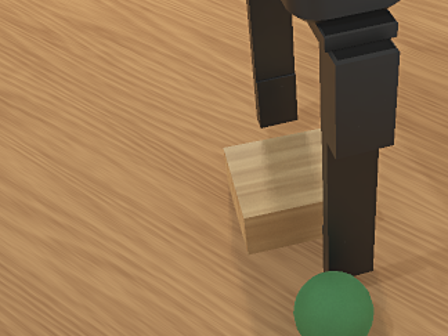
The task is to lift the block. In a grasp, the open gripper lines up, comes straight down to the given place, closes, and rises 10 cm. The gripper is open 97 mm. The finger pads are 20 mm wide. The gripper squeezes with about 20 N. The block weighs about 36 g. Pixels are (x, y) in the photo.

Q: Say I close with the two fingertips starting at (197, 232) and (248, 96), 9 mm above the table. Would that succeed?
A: No
